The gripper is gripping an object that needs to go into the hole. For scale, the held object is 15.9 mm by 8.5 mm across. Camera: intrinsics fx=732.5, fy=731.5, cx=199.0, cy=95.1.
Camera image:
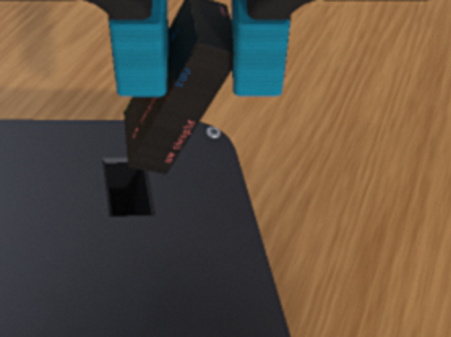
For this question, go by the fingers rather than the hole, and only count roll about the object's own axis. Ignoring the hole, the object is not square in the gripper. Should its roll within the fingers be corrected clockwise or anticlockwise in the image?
Clockwise

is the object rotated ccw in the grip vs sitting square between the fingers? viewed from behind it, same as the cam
yes

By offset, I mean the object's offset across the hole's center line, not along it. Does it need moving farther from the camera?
Yes.

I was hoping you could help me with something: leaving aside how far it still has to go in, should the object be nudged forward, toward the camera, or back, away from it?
back

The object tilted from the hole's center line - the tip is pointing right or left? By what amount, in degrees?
left, 13.5 degrees

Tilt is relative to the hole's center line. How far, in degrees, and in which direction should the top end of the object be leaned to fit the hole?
13.5° to the left

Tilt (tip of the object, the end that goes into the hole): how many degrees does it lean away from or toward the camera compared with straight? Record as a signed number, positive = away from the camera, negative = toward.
-4.8°

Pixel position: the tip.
[144, 143]

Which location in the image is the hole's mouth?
[128, 186]

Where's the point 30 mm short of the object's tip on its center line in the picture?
[205, 37]

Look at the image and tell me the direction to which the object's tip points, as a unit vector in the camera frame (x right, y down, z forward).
[-0.43, 0.70, 0.57]

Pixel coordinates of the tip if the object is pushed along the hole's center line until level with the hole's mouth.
[125, 227]

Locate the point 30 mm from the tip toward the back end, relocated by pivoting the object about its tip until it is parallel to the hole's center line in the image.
[168, 33]
